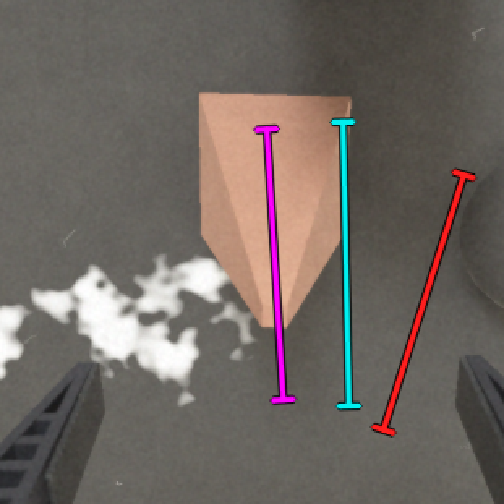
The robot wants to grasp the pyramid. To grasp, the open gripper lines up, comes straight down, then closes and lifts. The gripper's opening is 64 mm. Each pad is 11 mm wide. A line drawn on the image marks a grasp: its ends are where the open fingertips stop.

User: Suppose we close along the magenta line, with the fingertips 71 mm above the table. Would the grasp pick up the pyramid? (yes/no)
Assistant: yes
